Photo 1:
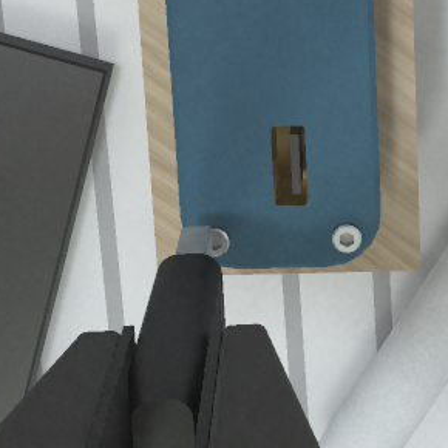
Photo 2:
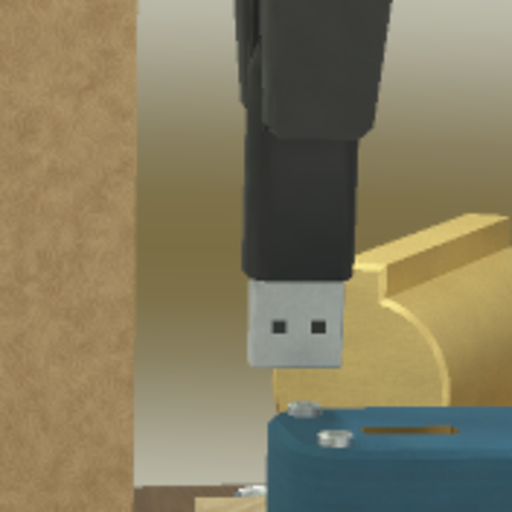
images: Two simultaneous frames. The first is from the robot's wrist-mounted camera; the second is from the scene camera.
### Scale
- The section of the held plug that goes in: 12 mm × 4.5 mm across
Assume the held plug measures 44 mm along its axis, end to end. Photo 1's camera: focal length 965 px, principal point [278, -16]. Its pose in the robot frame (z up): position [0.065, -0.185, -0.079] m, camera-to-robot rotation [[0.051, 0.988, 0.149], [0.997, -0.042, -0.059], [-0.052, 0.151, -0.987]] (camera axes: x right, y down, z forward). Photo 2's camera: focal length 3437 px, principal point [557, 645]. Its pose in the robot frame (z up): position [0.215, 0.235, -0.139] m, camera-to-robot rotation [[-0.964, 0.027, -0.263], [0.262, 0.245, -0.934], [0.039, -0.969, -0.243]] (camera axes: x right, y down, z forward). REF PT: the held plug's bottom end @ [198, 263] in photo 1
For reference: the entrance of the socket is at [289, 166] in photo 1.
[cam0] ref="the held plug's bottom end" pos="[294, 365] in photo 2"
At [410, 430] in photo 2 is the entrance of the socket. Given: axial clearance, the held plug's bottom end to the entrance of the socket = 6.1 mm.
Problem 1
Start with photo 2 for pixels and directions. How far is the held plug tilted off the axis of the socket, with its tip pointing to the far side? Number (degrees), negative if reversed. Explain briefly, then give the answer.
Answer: If it were straight, the held plug would be seen about 80° from end-on
It's seen about 78° from end-on
Its rear end leans 80 - 78 = 2° to the near side, so its tip points to the far side
Final answer: 2
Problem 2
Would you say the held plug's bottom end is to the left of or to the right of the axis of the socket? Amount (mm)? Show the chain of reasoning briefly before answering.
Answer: Tip at [294, 365], socket at [410, 430]
Gap along the axis ≈ 6.1 mm
Pushed straight in, it lands at [293, 411]
Its miss has a component of 117.1 px left
Scale that way ≈ 7.62 px/mm
Offset = 117.1 / 7.62 = 15.4 mm
Final answer: left, 15.4 mm
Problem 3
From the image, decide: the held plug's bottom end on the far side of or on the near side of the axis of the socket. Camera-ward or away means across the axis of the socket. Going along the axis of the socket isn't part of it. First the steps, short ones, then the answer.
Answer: Photo 2: tip at [294, 365], socket at [410, 430]
Photo 1: tip at [198, 263], socket at [289, 166]
Let g be the gap along the axis, d the offset away from photo 2's camera, and s the offset to the right in photo 2
s ≈ -15.4 mm
In photo 2 it looks 8.0 mm out along the axis: 0.98 g + 0.18 d = 8.0
In photo 1 it looks -11.8 mm across the axis (right is positive): -1.0 d + 0.05 s = -11.8
Solving: g = 6.1 mm, d = 11.0 mm
Final answer: far side
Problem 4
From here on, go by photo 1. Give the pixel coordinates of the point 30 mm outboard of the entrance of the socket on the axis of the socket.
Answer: [279, 248]
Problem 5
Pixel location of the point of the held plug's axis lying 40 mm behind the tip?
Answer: [168, 421]
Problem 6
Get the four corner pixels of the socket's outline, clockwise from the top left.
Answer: [270, 126], [304, 125], [308, 204], [274, 205]
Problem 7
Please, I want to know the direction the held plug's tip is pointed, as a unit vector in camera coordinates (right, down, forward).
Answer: [0.00, -0.15, 0.99]
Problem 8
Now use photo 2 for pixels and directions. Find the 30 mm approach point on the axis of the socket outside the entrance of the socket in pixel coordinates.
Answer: [416, 198]
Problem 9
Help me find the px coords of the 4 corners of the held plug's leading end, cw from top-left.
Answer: [246, 362], [335, 361], [342, 369], [252, 369]
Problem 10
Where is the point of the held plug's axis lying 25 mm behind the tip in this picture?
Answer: [300, 176]
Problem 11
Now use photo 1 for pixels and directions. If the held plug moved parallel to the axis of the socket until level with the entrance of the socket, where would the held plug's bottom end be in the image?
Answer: [204, 246]
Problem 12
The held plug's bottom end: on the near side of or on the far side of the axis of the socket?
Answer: far side
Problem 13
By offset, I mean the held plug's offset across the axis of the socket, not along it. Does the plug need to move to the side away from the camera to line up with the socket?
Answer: No
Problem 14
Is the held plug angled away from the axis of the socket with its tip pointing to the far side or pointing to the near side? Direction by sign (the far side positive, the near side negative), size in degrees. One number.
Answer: 1
